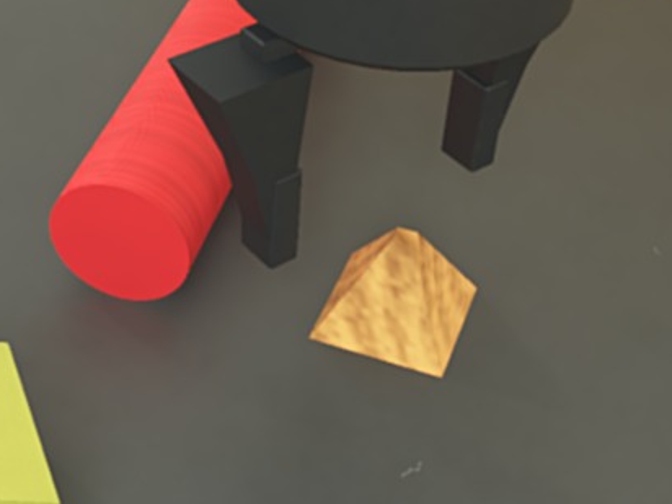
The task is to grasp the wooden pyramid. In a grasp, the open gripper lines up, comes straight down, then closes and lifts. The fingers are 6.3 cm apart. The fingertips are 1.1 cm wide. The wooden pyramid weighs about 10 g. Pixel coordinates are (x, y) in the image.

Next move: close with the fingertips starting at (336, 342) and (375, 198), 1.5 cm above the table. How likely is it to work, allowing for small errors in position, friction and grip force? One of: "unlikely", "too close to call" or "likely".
too close to call
